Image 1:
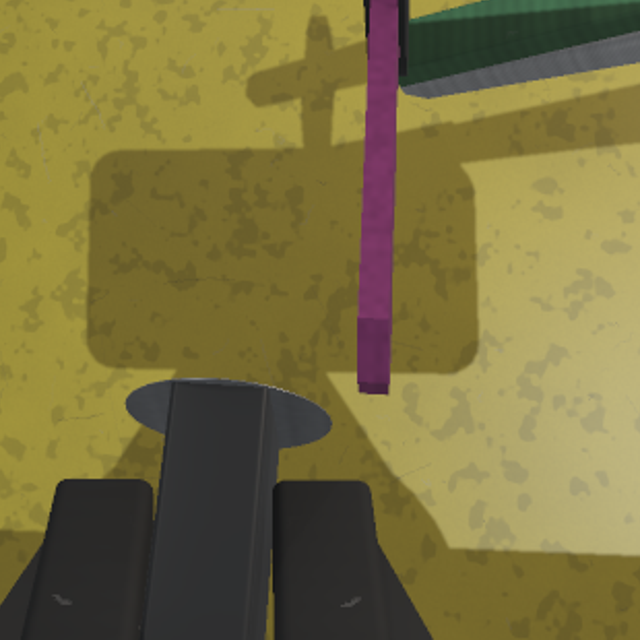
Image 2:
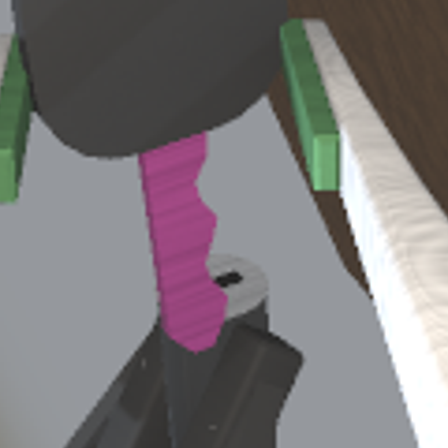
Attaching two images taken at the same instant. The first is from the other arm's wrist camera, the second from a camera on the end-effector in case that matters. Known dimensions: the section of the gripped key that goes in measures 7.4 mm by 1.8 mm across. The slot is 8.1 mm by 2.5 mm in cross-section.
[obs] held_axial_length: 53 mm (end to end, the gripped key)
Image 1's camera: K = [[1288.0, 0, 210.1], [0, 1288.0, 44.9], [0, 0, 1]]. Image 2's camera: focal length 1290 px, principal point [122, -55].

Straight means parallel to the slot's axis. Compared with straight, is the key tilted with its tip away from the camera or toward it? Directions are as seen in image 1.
It's tilted with its tip away from the camera.
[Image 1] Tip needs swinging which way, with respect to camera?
Toward the camera.
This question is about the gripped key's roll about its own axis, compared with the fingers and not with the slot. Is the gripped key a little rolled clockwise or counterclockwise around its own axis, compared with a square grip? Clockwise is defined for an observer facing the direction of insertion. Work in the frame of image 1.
Counterclockwise
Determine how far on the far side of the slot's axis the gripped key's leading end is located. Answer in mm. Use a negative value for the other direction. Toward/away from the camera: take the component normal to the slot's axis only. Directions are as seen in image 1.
-6.9
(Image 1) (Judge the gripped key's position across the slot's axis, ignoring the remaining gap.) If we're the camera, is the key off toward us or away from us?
toward us
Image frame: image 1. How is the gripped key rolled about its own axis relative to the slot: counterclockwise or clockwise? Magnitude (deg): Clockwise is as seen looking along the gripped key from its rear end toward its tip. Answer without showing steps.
Clockwise, 2°
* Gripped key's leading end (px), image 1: [373, 388]
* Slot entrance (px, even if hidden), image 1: [228, 416]
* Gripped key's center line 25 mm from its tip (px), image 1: [385, 34]
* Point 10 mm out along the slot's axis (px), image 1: [242, 273]
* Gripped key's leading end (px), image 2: [201, 344]
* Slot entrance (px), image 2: [210, 285]
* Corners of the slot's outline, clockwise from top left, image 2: [175, 291], [235, 270], [246, 280], [185, 302]
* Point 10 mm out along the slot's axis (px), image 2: [204, 210]
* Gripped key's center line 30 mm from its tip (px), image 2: [167, 98]
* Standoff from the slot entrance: 0.2 mm
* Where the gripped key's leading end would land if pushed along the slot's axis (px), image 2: [201, 346]
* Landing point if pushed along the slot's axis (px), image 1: [373, 391]
